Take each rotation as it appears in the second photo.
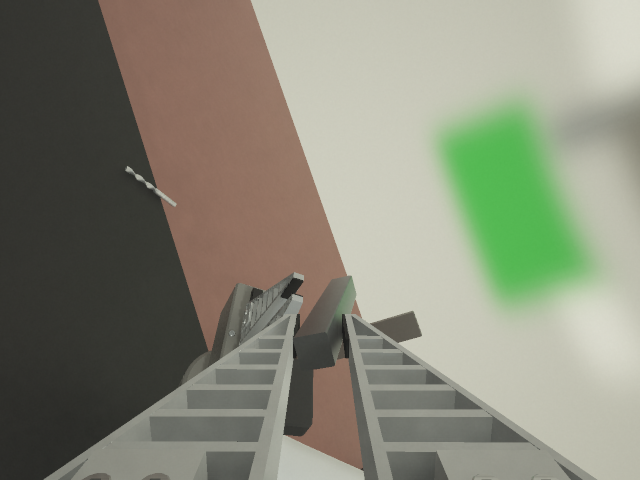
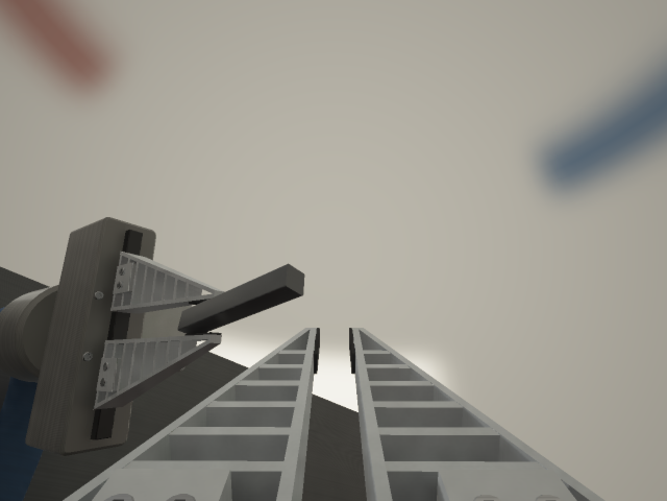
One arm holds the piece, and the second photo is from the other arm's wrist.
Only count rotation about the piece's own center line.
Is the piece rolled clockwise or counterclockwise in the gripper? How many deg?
clockwise, 15.1°
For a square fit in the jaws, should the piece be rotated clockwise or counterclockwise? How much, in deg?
counterclockwise, 15.1°
